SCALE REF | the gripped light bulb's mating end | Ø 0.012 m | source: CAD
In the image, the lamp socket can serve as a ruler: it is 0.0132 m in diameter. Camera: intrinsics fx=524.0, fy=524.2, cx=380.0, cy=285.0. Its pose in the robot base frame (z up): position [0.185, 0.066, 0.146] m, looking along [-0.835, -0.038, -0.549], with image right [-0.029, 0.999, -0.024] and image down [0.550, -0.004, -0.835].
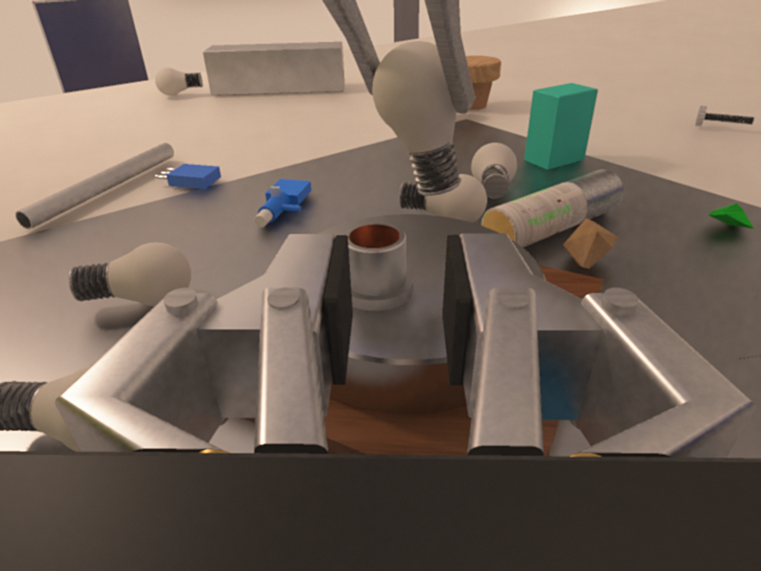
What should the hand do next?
Swing the gripped light bulb's rear end 14° to the right, pivoting on its leading end. Move the gripped light bulb 16.9 mm to the left and 12.7 mm toward the viewer. Then push it straight in.
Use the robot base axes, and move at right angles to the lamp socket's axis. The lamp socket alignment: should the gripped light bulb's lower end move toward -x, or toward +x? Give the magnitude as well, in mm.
+x, 12.5 mm
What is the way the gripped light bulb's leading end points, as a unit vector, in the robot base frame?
[0.03, 0.25, -0.97]
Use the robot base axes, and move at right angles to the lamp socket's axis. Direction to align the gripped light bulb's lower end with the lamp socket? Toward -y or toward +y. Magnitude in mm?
-y, 17.1 mm
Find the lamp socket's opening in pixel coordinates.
x=374, y=235
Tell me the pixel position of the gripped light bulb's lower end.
x=439, y=186
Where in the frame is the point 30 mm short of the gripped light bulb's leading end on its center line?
x=412, y=70
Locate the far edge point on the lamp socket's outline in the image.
x=375, y=224
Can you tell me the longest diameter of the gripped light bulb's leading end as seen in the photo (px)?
44 px
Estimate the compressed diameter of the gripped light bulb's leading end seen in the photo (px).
16 px
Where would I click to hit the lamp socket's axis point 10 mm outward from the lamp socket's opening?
x=373, y=199
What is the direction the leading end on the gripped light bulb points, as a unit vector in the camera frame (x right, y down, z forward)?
[0.27, 0.82, 0.50]
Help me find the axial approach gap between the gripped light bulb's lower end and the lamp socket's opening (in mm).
7.9 mm
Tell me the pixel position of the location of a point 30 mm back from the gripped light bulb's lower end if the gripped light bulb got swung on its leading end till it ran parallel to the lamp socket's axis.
x=444, y=66
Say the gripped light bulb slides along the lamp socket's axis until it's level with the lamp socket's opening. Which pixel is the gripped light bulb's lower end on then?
x=438, y=213
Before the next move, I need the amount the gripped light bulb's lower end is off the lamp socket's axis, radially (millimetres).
21.1 mm
